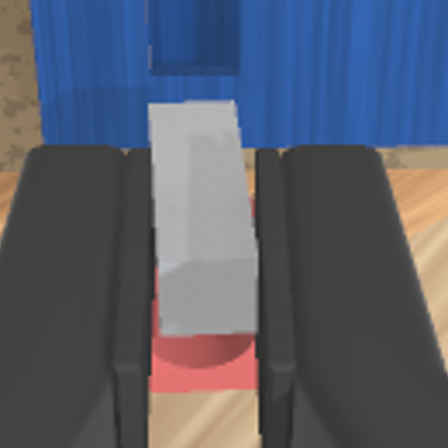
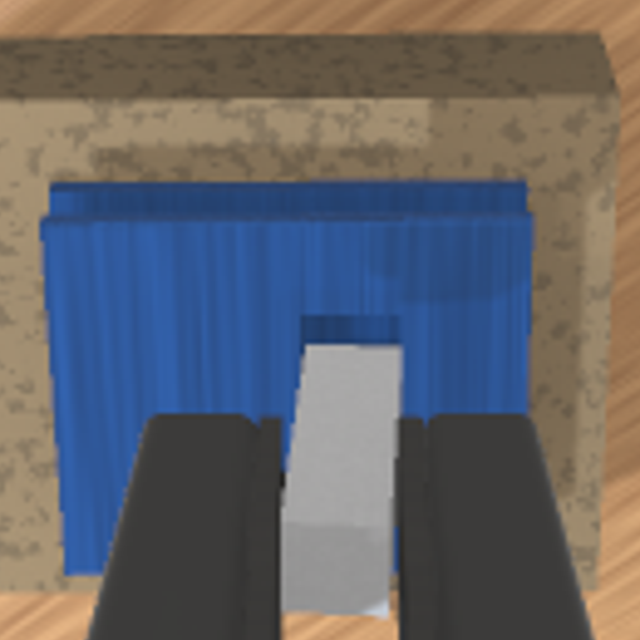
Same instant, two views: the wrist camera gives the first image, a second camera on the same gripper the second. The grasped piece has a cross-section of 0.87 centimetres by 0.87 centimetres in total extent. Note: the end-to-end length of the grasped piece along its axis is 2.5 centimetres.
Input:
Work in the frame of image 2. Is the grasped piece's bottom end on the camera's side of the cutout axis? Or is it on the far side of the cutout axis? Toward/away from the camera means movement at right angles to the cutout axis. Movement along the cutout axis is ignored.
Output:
Camera's side

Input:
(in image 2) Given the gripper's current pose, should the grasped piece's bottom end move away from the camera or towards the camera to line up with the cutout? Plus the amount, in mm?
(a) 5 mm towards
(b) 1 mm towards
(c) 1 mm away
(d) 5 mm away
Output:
d

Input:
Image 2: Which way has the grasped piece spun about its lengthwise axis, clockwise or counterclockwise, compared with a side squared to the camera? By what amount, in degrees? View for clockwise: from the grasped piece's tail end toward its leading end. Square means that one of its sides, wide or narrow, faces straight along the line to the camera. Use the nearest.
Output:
4.8° counterclockwise

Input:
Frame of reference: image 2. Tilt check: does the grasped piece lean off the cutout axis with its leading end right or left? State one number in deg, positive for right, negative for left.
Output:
+3.8

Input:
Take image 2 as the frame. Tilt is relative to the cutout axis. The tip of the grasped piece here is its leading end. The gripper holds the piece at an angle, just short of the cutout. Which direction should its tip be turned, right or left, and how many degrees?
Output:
Left, 3.8 degrees

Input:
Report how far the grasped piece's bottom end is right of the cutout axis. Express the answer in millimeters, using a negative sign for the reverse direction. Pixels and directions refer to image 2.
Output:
0

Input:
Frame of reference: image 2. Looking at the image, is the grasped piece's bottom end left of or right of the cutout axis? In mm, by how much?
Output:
0 mm

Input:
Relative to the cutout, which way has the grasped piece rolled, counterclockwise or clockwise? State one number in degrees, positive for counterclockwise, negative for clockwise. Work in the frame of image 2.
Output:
-0.5
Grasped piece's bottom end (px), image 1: (191, 137)
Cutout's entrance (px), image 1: (193, 36)
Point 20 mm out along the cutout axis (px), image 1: (192, 143)
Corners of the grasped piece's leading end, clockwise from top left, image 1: (148, 103), (234, 100), (233, 169), (150, 173)
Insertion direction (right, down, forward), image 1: [0.00, -0.57, 0.82]
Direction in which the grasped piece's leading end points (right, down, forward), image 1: [-0.07, -0.57, 0.82]
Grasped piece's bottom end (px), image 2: (353, 386)
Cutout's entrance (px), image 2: (351, 359)
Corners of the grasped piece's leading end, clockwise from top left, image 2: (305, 343), (402, 347), (401, 428), (306, 424)
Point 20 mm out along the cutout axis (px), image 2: (352, 489)
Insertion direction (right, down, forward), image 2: [0.00, -0.35, 0.94]
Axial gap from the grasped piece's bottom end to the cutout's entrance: 12 mm
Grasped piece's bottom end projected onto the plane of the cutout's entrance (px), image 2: (352, 315)
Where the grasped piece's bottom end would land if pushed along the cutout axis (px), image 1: (192, 75)
